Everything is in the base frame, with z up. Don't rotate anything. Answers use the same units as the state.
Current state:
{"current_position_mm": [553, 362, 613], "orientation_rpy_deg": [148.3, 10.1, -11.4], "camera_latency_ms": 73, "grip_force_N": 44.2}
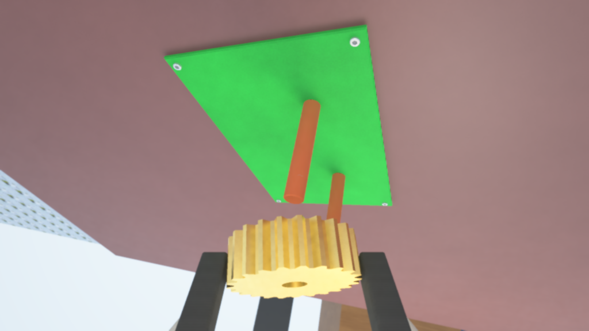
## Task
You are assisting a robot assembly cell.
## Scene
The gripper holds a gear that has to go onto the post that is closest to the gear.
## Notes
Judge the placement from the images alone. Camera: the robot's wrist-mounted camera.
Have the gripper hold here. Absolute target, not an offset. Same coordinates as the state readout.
[553, 362, 613]
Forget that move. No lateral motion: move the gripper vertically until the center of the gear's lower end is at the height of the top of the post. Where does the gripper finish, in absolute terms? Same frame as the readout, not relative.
[553, 362, 594]
